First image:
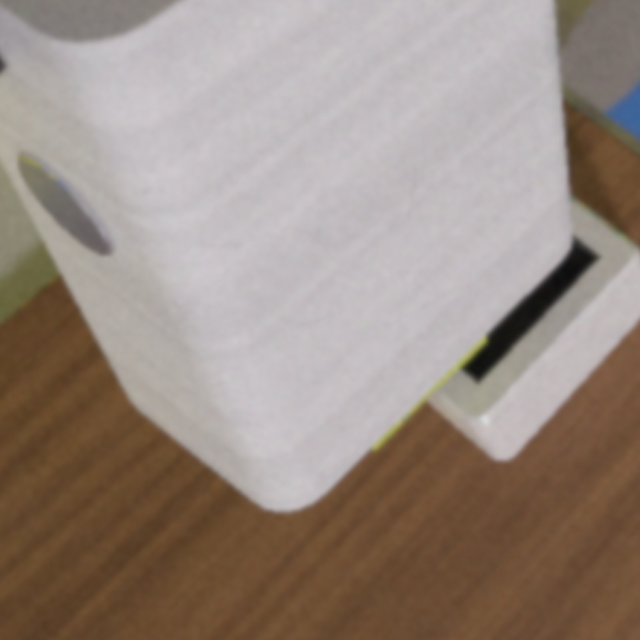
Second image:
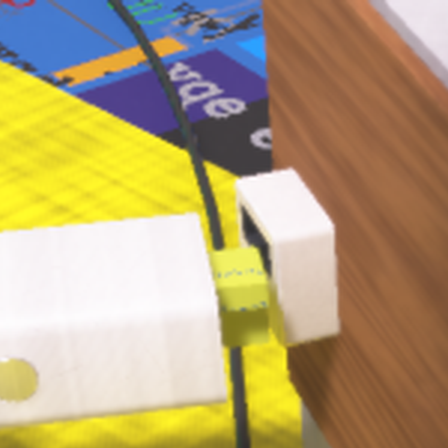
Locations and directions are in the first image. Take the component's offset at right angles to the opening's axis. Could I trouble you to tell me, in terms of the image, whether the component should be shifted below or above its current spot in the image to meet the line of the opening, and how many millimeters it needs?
Above, 7.0 mm
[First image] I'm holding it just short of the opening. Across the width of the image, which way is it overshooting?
To the left.
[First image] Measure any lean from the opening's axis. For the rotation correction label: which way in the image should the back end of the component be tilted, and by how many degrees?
Left, 7°
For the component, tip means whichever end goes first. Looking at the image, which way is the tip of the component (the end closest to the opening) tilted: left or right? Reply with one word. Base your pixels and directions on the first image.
left
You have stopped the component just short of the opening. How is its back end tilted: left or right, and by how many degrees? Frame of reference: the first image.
Right, 7°
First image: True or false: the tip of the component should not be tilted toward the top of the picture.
False
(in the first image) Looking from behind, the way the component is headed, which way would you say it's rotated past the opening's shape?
Counterclockwise.
